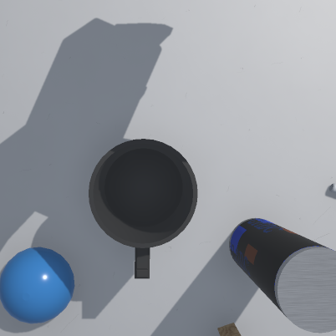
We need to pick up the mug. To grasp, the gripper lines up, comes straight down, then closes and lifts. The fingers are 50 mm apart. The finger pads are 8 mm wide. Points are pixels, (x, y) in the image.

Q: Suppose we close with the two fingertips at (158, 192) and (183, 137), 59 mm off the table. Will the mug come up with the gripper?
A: Yes.
